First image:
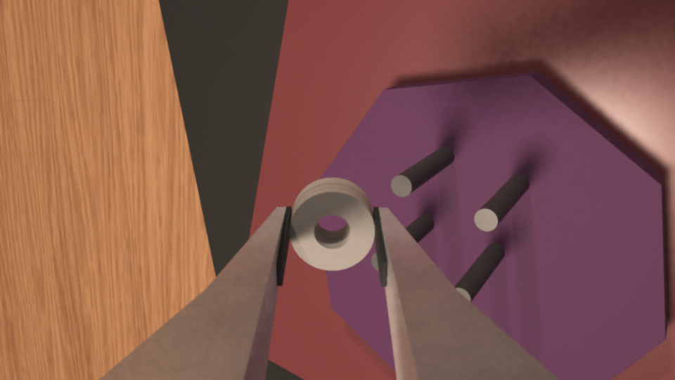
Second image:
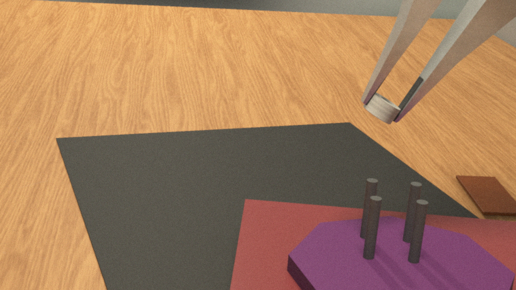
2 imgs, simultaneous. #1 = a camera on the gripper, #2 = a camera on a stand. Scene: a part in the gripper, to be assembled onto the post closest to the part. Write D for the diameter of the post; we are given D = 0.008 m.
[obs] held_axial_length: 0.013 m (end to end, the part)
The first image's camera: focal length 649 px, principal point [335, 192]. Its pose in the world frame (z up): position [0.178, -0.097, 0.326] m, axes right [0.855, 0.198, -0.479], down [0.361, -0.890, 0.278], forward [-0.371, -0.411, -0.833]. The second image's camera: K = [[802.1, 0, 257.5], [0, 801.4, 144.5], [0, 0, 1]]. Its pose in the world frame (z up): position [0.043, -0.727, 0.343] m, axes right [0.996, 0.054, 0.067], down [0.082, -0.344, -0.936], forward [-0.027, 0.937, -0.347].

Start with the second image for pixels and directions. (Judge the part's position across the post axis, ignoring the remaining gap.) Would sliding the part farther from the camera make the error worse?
Yes

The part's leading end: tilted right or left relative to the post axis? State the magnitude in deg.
27° left

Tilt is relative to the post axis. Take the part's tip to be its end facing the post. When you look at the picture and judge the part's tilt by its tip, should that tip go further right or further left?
The tip should go further right.

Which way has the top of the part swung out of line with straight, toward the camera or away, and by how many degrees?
Away from the camera, 9°

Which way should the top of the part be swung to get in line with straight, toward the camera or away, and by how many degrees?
Toward the camera, 9°
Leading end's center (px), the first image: [332, 215]
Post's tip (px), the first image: [401, 186]
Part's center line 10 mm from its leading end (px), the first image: [332, 228]
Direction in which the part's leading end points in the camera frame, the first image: [0.00, -0.34, 0.94]
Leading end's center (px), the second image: [376, 115]
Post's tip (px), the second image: [372, 180]
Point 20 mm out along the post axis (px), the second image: [375, 154]
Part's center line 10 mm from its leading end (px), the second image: [384, 103]
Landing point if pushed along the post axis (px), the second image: [368, 177]
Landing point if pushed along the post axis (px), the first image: [398, 173]
